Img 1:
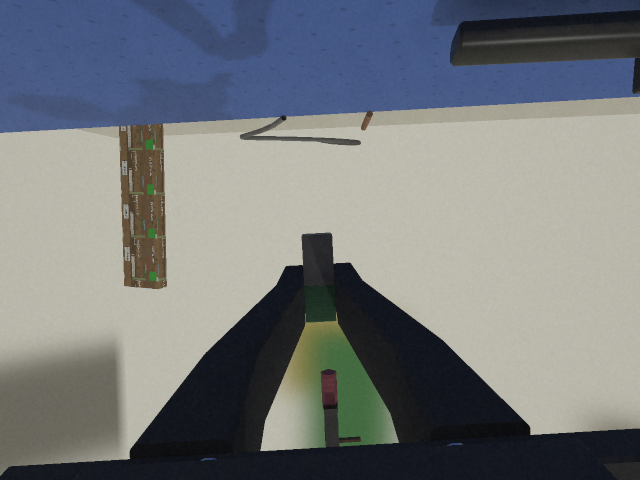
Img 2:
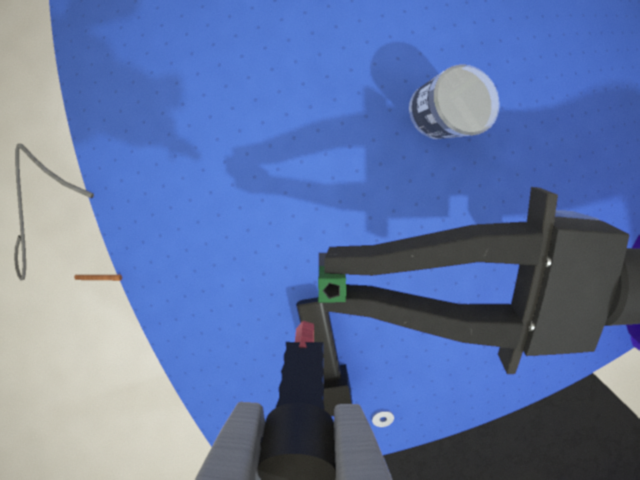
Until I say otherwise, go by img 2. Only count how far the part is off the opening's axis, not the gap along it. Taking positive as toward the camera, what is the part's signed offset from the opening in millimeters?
-2.1 mm
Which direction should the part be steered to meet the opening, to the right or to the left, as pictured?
It should be steered to the right.
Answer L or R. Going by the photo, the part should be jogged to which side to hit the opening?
R
